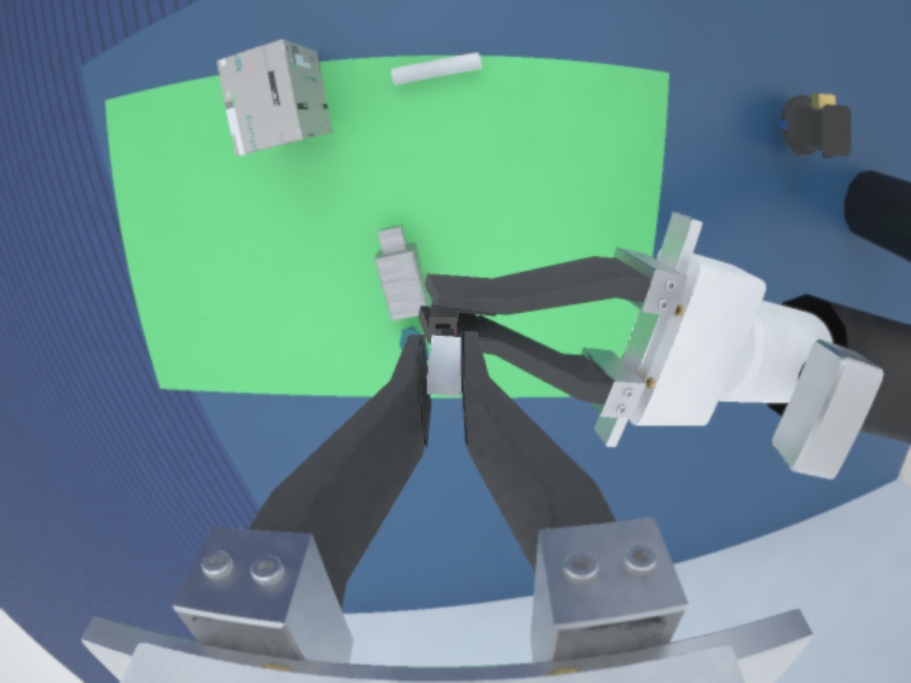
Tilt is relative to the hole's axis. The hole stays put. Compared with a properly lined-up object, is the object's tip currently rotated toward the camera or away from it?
The tip is rotated 7° toward the camera.
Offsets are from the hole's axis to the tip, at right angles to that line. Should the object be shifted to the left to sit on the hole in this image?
Yes
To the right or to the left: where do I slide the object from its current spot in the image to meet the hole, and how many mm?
To the left, 1.8 mm
